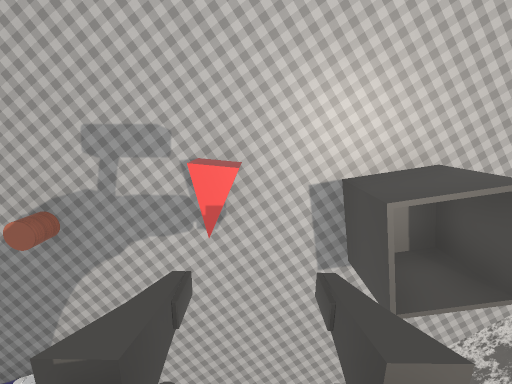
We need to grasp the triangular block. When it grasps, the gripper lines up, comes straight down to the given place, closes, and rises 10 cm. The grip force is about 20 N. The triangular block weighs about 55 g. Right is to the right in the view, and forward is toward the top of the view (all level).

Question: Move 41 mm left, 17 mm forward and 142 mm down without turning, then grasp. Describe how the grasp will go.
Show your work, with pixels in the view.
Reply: Open fingertips: (185, 181) and (240, 182)
Their height above the table: 9 mm
Way in: clear.
The fingers overlap it by 33 mm from their tips.
Width at the pads: 33 mm
Once gripped, the pads press on it about 20° from head-on.
Weight: about 55 g
Center of mass: (215, 186), 2 mm horizontally from the middle of where it's gripped
The pads can hold that.
Answer: It's held firmly, and lifts cleanly.
